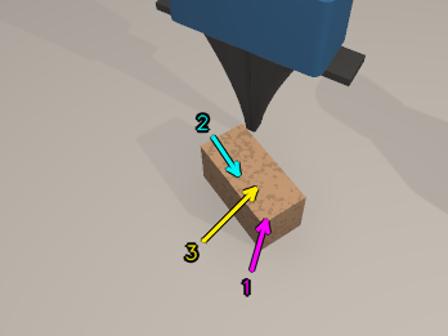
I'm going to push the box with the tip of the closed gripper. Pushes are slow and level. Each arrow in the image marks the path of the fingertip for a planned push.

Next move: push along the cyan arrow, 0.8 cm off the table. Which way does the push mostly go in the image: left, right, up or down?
down

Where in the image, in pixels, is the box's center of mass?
[251, 186]

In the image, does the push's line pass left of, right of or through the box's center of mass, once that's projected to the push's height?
Through it

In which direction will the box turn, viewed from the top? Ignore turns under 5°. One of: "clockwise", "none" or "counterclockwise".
none
